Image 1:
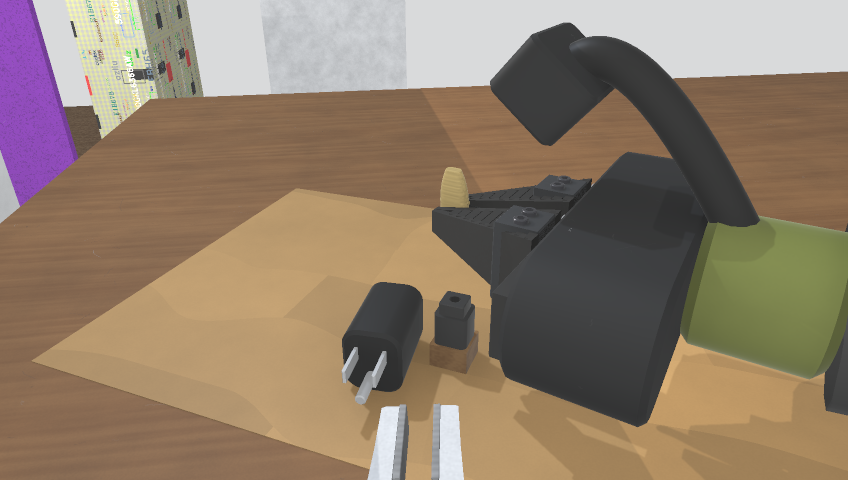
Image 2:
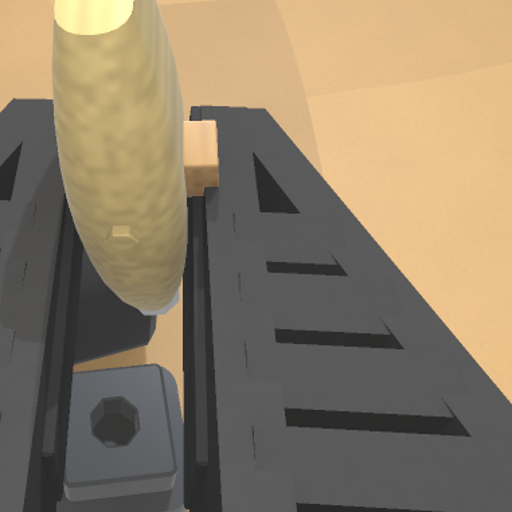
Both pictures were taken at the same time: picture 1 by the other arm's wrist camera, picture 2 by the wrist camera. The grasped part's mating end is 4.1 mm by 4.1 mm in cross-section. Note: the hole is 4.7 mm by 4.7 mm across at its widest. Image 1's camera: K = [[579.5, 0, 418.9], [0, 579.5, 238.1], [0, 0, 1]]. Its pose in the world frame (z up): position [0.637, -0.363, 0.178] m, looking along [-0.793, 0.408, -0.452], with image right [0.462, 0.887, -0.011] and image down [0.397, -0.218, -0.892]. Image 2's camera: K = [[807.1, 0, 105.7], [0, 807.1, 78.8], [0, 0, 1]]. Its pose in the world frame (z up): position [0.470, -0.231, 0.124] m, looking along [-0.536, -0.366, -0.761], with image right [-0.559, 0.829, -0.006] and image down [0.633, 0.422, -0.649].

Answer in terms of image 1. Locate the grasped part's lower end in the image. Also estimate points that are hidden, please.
(455, 243)

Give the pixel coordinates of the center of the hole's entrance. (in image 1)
(455, 299)

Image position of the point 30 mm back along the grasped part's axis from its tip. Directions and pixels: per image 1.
(454, 182)

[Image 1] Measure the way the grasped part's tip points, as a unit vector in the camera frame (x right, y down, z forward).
[0.06, 0.83, 0.55]

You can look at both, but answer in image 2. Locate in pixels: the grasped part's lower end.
(155, 296)

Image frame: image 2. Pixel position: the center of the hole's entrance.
(114, 421)

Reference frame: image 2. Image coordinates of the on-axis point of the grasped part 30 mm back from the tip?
(110, 64)

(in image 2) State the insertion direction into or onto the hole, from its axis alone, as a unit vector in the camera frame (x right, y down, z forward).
[0.01, 0.65, 0.76]

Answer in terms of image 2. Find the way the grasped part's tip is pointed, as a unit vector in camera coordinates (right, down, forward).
[0.13, 0.64, 0.76]

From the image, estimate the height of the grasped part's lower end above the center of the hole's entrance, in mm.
27 mm

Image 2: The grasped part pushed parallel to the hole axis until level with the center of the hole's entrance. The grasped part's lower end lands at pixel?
(145, 404)

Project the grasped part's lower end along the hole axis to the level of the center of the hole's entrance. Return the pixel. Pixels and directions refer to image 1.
(454, 294)

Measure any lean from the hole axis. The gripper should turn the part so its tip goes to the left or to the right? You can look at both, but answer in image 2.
So the tip goes to the left.

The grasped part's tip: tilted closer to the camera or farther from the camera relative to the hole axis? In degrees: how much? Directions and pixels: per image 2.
Farther, 1 deg

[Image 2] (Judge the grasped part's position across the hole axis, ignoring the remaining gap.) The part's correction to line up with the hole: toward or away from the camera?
Toward

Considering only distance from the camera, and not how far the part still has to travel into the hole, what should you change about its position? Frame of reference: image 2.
Move it closer to the camera

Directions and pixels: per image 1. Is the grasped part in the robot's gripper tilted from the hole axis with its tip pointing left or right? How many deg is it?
Right, 2 deg
